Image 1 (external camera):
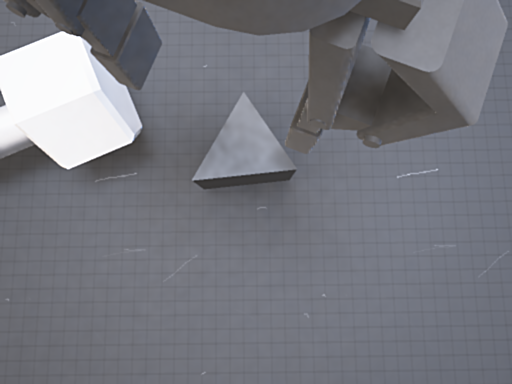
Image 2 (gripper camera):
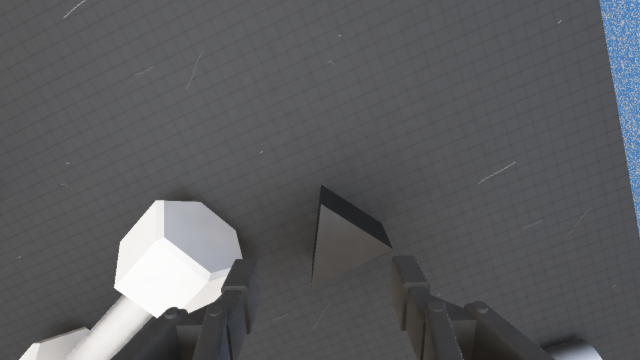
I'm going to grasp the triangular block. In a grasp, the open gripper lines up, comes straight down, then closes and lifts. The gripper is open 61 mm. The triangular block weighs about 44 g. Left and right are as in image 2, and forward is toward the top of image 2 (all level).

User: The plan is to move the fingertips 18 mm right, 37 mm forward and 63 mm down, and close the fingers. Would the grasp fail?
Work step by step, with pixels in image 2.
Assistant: Open fingertips: [303, 169] and [402, 167]
Their height above the table: 17 mm
Way in: clear.
Between the pads: nothing. They close 5 mm to the side of it.
Answer: Yes.

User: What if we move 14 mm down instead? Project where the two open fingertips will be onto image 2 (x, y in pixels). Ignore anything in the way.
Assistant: [264, 264] and [385, 262]

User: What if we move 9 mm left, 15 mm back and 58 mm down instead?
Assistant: [263, 248] and [357, 247]

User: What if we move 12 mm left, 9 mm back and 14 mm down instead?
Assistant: [242, 279] and [361, 276]

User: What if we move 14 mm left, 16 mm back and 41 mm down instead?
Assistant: [249, 263] and [351, 261]
